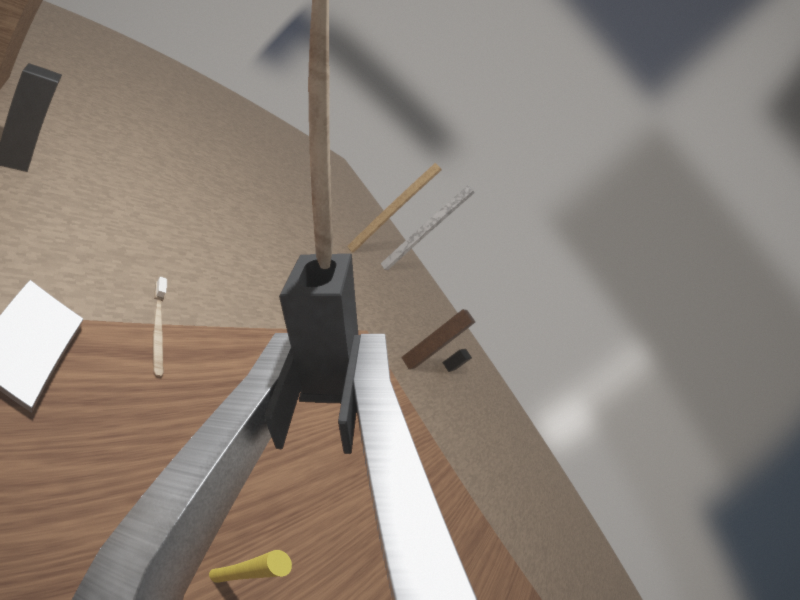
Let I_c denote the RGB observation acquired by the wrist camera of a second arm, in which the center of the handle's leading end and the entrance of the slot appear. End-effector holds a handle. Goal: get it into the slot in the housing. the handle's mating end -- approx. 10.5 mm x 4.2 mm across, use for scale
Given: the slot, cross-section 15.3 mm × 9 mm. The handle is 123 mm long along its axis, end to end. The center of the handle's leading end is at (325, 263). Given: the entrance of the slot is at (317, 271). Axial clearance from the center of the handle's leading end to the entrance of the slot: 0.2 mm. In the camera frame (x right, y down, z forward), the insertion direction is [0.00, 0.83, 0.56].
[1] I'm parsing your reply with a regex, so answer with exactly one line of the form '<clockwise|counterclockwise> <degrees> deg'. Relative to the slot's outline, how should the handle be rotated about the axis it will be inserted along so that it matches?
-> clockwise 6 deg

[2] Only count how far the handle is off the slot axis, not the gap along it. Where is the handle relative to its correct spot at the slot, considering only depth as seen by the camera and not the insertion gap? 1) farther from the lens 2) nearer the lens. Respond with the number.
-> 1

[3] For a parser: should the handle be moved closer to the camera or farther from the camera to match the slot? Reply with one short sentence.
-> It should be moved closer to the camera.

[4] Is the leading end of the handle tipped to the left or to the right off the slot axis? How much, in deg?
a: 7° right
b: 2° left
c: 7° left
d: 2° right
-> b

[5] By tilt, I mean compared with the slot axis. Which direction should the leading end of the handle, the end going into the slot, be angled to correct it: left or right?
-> right
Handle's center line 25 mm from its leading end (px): (320, 174)
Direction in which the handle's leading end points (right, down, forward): [-0.04, 0.83, 0.56]
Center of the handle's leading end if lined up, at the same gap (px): (317, 271)
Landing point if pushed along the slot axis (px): (325, 264)
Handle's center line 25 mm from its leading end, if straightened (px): (316, 174)
